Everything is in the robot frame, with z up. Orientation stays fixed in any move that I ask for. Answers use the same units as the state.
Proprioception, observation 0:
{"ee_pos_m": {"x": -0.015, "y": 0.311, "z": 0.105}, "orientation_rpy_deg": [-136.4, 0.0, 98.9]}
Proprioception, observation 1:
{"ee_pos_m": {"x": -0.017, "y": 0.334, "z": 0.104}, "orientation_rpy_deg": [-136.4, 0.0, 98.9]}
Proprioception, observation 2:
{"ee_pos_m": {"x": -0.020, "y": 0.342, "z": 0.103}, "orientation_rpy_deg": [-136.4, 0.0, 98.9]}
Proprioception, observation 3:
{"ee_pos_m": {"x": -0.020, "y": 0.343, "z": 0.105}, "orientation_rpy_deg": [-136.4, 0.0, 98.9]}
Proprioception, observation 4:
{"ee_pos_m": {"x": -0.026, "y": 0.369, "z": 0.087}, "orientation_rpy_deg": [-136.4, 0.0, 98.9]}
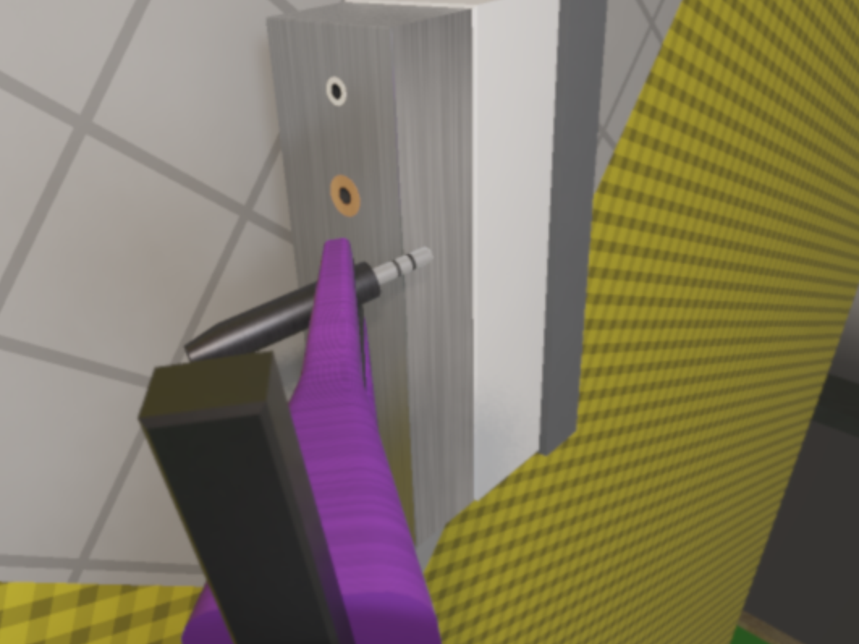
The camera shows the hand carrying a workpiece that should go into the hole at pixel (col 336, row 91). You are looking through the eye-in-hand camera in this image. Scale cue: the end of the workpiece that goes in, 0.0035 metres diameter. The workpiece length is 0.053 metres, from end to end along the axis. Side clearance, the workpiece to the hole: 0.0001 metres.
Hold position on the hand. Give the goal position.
{"x": -0.026, "y": 0.369, "z": 0.087}

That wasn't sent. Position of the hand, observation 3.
{"x": -0.020, "y": 0.343, "z": 0.105}

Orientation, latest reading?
[-136.4, 0.0, 98.9]

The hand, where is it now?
{"x": -0.026, "y": 0.369, "z": 0.087}
